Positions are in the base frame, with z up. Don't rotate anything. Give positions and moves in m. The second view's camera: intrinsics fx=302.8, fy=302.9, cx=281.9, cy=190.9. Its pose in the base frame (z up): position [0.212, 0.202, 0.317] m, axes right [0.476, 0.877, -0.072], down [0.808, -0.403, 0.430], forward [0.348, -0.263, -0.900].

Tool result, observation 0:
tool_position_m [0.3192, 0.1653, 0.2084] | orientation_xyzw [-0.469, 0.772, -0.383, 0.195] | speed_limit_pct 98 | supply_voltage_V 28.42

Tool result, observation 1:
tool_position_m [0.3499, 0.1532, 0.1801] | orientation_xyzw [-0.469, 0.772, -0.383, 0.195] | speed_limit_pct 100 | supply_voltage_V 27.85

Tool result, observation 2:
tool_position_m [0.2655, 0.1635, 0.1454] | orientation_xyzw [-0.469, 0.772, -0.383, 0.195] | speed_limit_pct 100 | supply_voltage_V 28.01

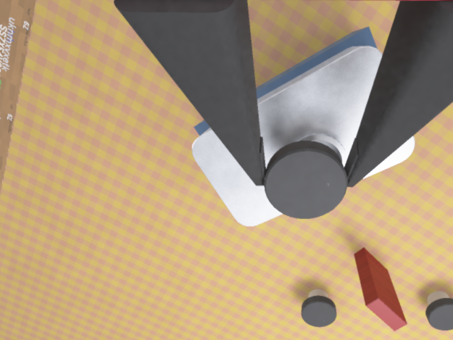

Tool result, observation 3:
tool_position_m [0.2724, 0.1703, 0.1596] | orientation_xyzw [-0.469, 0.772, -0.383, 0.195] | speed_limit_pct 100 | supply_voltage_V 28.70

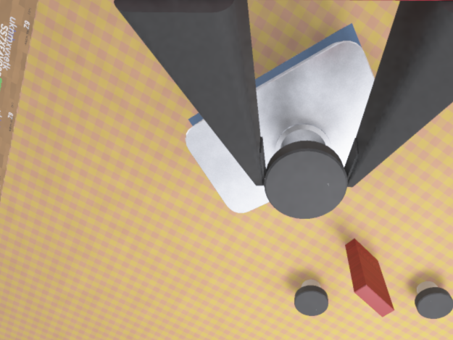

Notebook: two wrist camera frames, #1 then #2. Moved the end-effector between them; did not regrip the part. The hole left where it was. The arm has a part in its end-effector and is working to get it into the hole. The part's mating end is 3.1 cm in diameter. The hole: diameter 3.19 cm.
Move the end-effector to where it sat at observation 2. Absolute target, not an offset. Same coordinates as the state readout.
[0.2655, 0.1635, 0.1454]
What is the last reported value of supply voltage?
28.70 V
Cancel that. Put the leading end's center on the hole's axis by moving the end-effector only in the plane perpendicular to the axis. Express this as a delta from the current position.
[0.0025, -0.0015, 0.0000]
